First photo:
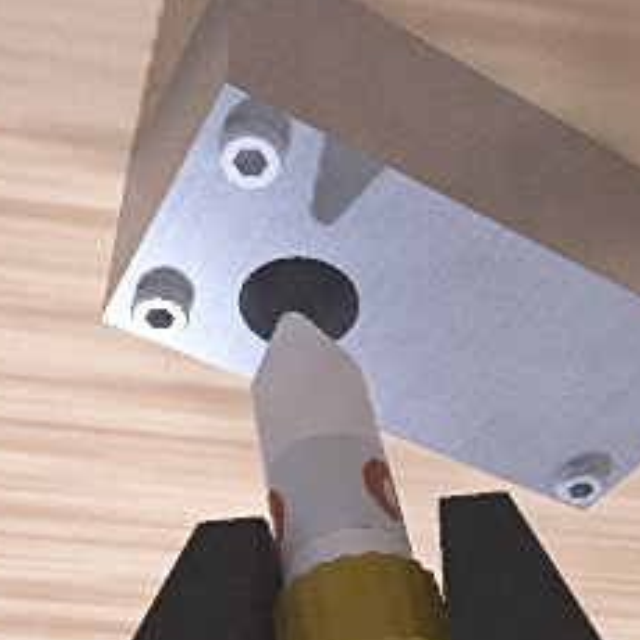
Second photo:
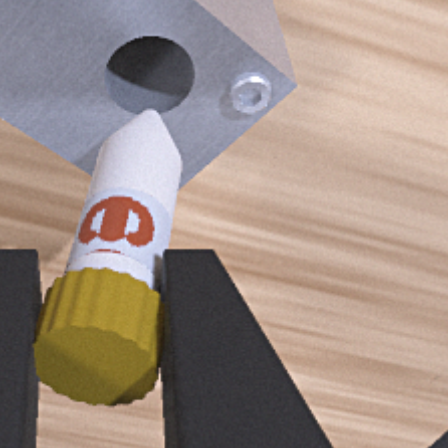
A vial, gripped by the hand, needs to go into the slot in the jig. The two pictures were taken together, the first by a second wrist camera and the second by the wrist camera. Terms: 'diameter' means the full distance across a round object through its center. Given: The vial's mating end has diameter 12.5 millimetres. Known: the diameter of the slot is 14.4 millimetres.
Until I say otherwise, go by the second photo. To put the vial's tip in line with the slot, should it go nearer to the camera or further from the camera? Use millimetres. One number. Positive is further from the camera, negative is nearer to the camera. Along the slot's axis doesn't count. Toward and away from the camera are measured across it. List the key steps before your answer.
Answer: The second photo: tip at x=150, y=117, slot at x=149, y=77
The first photo: tip at x=292, y=322, slot at x=299, y=305
Let g be the gap along the axis, d the offset away from the second photo's camera, and s the offset to the right in the second photo
s ≈ -0.3 mm
In the second photo it looks 6.1 mm out along the axis: 0.53 g + 0.85 d = 6.1
In the first photo it looks 2.0 mm out along the axis: 0.66 g - 0.71 d + 0.24 s = 2.0
Solving: g = 6.5 mm, d = 3.1 mm
Answer: -3.1
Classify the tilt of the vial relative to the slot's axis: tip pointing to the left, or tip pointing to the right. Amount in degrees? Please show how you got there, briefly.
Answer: Tip at x=150, y=117
30 mm back along its center line: x=119, y=251
If it were straight, that would be at x=159, y=250
The difference has a component of 40.3 px to the left
At about 7.52 px/mm, that's 40.3 / 7.52 = 5.4 mm
Its tail end leans asin(5.4 / 30) = 10° that way, so its tip points to the right
Answer: right, 10°
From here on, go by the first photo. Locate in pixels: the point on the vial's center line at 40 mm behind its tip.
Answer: x=355, y=601
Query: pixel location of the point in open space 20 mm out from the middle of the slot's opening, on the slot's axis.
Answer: x=295, y=430
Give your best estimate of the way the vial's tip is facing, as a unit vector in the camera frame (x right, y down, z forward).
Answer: [-0.18, -0.78, 0.60]
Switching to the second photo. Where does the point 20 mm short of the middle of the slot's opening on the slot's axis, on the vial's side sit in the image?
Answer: x=155, y=154
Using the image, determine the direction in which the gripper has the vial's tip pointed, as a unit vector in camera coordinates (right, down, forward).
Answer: [0.18, -0.74, 0.64]
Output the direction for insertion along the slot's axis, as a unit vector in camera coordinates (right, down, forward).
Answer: [0.00, -0.74, 0.67]
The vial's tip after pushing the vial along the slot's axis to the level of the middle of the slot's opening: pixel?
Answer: x=148, y=94
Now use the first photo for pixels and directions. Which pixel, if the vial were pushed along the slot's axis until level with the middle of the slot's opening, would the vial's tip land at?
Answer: x=293, y=284
